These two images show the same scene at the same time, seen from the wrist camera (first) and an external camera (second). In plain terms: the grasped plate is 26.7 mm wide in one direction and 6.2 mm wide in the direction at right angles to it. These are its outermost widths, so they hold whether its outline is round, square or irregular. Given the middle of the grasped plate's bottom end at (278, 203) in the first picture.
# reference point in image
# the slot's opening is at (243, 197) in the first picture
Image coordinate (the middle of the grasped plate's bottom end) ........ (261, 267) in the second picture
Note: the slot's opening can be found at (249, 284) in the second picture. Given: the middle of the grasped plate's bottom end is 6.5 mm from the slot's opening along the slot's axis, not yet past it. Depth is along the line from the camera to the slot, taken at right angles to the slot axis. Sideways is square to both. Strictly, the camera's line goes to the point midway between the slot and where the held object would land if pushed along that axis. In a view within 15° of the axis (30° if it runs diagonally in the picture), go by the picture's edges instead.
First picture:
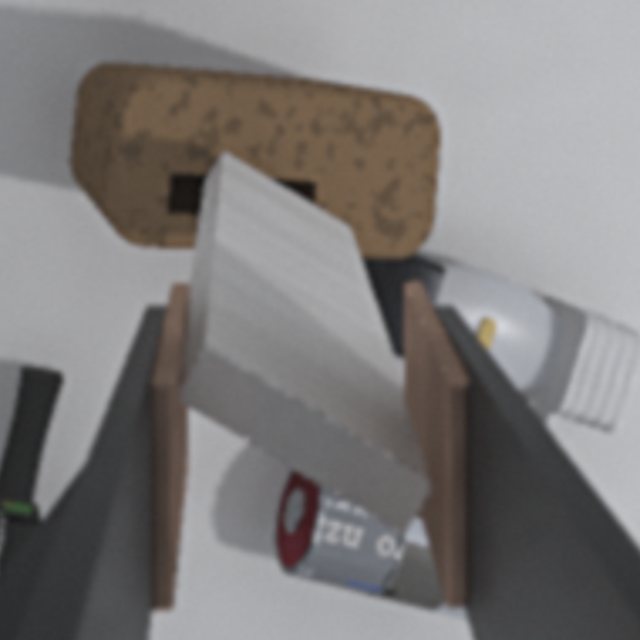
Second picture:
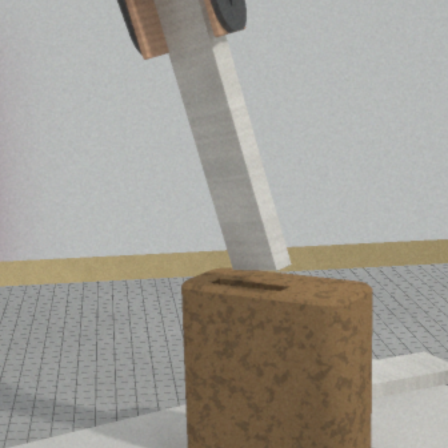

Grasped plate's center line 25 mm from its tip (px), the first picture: (282, 240)
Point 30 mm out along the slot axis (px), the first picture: (288, 224)
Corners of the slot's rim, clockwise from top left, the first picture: (171, 173), (316, 181), (313, 220), (167, 213)
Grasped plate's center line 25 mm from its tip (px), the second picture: (241, 197)
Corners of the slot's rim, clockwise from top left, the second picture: (209, 282), (219, 278), (290, 286), (280, 291)
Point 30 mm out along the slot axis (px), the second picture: (247, 198)
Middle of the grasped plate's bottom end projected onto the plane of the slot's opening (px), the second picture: (261, 285)
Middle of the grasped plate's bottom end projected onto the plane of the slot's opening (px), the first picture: (268, 198)

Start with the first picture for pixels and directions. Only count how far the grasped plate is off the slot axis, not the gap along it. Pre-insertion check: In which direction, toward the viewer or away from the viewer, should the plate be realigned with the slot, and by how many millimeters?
Toward the viewer, 4.3 mm

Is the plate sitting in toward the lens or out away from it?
out

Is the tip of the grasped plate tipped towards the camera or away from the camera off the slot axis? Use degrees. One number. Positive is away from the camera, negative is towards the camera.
10

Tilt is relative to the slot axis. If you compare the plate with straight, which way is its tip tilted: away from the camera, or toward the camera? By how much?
Away from the camera, 10 degrees

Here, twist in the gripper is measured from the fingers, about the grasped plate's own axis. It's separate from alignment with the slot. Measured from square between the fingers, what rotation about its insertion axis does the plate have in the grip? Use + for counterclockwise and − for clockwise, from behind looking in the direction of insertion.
-31°

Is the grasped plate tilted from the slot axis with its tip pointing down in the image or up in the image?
Up

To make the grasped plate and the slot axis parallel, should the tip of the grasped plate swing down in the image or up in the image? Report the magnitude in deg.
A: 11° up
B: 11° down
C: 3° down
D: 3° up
B

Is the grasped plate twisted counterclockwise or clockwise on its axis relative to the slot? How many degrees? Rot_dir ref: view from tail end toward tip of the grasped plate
25° clockwise

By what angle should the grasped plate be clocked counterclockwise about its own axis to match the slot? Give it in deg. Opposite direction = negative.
25

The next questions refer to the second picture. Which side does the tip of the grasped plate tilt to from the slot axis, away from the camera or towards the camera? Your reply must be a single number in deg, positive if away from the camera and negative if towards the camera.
-2

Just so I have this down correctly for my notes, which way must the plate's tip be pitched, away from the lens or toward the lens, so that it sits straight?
Away
